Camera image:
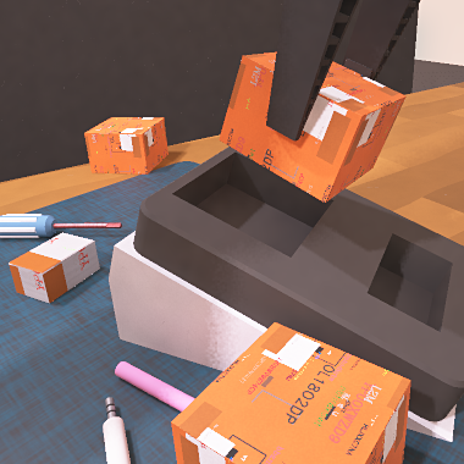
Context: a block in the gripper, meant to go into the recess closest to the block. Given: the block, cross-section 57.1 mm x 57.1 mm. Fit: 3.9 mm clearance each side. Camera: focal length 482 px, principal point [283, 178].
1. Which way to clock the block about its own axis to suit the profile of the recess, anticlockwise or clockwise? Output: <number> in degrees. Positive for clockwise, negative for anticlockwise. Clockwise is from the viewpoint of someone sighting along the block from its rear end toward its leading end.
-8

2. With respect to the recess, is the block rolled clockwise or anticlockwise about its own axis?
clockwise

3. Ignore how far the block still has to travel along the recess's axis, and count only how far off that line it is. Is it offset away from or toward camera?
Toward

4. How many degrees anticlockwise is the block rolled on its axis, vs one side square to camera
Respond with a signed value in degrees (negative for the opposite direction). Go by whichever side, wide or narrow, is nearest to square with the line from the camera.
-21

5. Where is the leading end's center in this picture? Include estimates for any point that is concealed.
[300, 155]

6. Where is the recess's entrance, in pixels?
[259, 197]

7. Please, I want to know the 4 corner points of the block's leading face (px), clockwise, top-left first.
[218, 140], [282, 118], [373, 168], [324, 203]

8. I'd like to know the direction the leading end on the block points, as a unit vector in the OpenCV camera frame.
[-0.31, 0.83, 0.46]

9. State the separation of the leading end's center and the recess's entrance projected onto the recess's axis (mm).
33 mm

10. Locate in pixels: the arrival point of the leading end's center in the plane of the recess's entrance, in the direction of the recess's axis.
[280, 209]

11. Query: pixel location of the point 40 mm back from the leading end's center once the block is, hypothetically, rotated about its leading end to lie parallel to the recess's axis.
[328, 77]
